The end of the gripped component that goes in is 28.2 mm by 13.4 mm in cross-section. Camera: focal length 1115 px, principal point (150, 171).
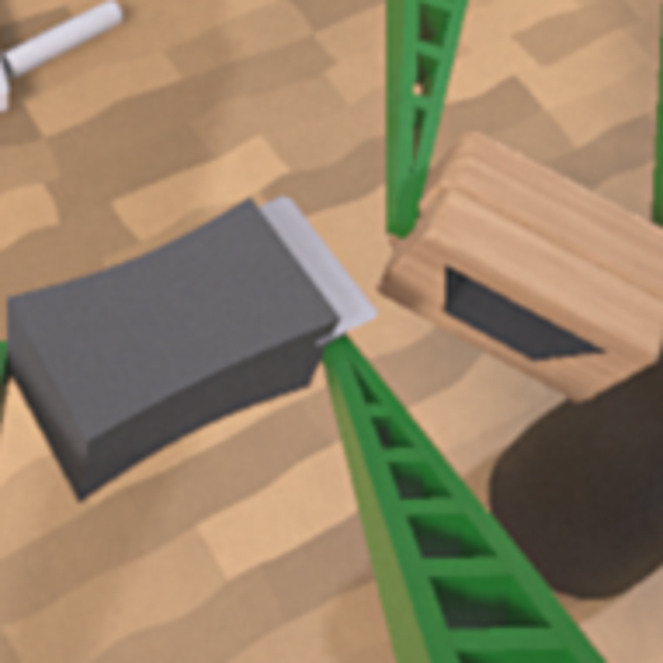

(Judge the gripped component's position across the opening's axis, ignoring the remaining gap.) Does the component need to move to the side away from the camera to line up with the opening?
Yes
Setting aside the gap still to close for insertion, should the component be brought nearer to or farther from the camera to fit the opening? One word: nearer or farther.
farther
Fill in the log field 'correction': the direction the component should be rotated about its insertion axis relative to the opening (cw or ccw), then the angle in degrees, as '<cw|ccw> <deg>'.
cw 10.1
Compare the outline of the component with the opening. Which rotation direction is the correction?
Clockwise
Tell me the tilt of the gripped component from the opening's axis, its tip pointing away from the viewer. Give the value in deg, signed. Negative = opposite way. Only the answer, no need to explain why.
9.8
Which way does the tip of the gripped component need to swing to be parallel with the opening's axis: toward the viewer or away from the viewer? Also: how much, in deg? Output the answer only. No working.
9.8° toward
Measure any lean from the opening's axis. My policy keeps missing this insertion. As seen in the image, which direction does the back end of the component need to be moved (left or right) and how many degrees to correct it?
Right, 32.8 degrees
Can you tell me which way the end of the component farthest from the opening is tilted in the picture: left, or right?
Left
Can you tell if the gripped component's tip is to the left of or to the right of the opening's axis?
Left
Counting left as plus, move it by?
-33.0 mm
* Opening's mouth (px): (507, 322)
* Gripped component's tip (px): (324, 273)
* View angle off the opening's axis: 60.4°
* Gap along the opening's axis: 9.7 mm
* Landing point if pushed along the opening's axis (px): (344, 231)
